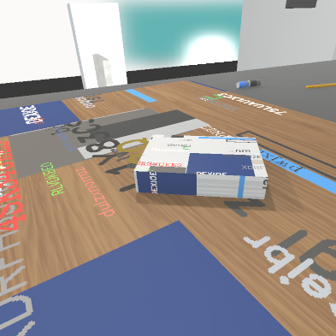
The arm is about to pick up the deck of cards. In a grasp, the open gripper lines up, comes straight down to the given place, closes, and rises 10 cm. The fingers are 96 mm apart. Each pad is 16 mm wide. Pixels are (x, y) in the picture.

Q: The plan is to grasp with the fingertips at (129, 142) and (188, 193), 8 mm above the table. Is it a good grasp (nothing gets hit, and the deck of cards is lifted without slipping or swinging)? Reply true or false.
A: false
